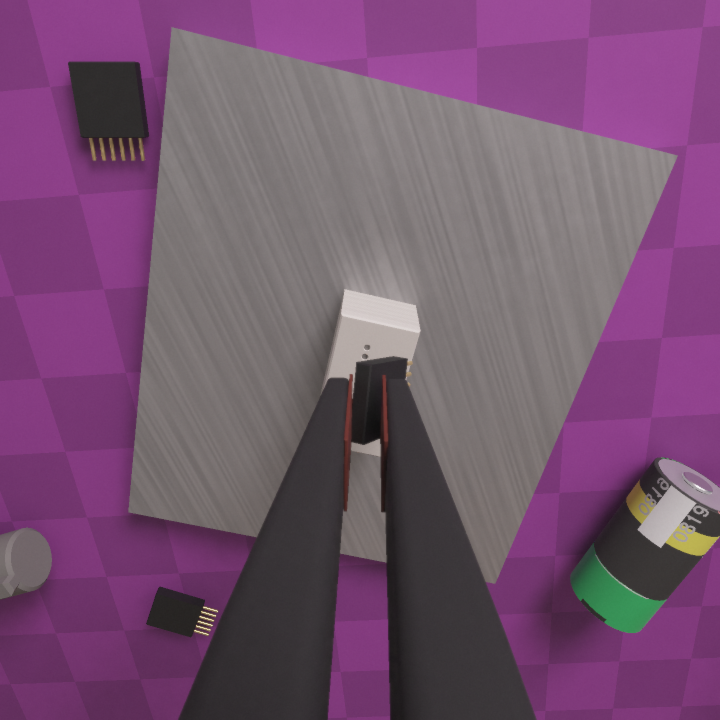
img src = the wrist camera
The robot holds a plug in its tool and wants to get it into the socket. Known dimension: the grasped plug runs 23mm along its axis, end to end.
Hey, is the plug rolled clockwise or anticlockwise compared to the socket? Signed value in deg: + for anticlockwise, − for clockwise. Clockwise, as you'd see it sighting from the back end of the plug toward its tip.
12

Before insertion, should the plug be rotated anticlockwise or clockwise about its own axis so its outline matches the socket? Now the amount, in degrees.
Clockwise, 12°

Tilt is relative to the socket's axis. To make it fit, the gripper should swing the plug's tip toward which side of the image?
Left

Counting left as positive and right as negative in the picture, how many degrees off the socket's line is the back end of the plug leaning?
27°

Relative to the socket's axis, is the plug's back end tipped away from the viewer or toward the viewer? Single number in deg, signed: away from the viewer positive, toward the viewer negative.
-20

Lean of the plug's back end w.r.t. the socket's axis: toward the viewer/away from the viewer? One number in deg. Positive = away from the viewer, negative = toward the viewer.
-20

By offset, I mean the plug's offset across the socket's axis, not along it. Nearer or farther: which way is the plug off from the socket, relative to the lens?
Nearer

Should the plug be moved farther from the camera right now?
Yes
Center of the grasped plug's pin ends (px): [407, 390]
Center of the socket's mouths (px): [361, 370]
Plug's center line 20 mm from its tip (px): [366, 401]
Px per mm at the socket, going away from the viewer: 3.6
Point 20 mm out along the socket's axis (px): [359, 409]
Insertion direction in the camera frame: [0.02, -0.41, 0.91]
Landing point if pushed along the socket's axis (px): [405, 366]
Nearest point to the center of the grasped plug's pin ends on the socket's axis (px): [360, 394]
